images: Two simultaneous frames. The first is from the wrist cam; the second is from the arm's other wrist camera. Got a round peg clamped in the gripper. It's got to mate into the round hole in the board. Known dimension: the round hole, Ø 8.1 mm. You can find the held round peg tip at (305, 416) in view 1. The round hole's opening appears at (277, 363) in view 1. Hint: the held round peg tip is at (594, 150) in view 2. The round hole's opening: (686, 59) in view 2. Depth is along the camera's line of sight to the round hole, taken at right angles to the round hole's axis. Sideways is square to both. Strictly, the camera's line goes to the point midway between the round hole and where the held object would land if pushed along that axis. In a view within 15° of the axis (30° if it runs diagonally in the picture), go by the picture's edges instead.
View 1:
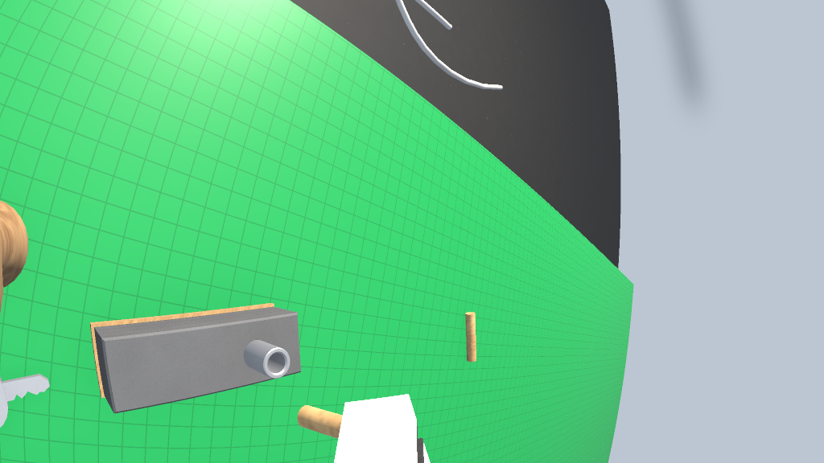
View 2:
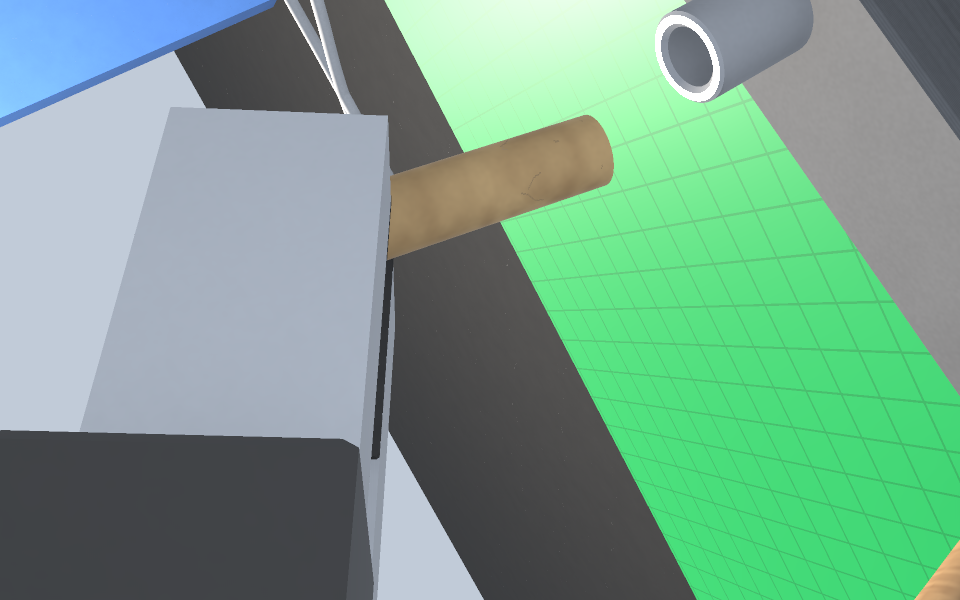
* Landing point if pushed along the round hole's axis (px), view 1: (266, 395)
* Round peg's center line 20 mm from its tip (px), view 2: (422, 207)
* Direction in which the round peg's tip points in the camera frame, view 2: [0.90, -0.33, 0.30]

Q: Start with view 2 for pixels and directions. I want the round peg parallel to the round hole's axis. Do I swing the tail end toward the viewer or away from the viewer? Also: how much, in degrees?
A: Toward, 3 degrees

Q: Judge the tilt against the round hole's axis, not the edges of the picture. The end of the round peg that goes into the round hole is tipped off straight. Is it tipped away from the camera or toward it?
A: toward
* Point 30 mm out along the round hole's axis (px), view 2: (497, 163)

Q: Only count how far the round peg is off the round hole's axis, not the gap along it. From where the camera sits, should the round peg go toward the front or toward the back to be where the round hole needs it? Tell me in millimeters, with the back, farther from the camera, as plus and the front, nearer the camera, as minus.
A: +13 mm

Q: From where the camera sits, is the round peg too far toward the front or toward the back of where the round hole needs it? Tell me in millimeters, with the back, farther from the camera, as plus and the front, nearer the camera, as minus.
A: -13 mm
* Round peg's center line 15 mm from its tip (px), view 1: (340, 426)
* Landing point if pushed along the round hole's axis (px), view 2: (761, 54)
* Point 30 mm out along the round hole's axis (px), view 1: (326, 383)

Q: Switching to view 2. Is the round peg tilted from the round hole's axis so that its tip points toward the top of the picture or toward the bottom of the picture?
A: Down

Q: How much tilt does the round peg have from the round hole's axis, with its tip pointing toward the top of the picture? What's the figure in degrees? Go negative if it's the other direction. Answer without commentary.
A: -10

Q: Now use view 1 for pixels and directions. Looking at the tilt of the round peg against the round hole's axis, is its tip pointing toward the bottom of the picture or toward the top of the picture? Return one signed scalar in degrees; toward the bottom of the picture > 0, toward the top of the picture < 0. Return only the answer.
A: +7

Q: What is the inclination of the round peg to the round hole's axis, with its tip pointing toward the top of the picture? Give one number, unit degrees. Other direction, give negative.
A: -7
